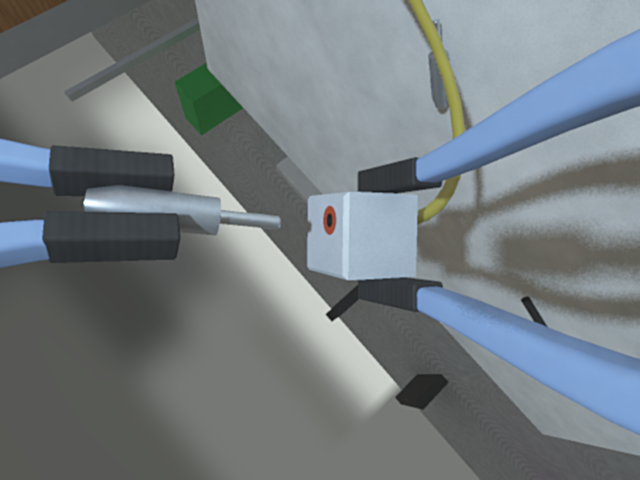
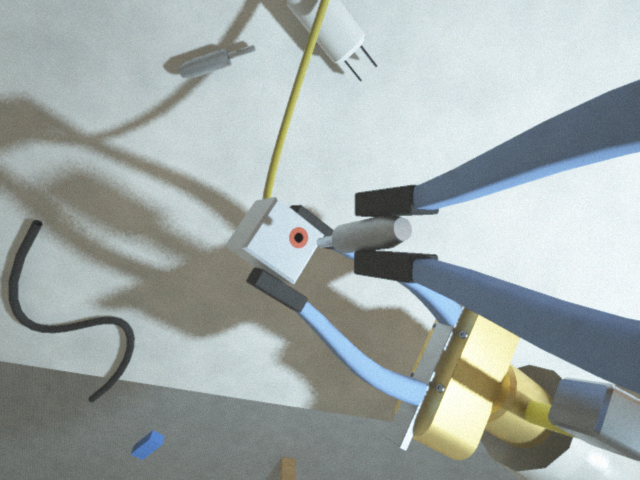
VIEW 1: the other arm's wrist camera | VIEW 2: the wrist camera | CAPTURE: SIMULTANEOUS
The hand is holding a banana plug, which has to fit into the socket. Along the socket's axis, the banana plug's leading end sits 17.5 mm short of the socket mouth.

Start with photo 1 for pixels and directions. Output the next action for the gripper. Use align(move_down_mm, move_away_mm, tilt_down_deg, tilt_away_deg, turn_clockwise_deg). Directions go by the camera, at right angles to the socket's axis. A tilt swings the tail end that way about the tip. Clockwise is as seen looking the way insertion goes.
align(-1.0, 1.8, 5, -3, 0)
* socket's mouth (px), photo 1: x=329, y=220
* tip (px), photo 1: x=279, y=223
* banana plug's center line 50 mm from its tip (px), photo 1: x=87, y=202
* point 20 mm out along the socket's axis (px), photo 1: x=269, y=219
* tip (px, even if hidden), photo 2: x=320, y=242
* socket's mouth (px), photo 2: x=298, y=237
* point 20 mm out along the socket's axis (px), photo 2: x=321, y=238
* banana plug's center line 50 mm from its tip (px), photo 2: x=402, y=229
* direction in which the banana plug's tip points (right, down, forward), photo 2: [-0.49, 0.09, 0.87]
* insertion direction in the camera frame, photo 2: [-0.48, -0.02, 0.88]
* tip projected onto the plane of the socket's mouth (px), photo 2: x=300, y=241
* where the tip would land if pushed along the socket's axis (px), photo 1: x=332, y=223
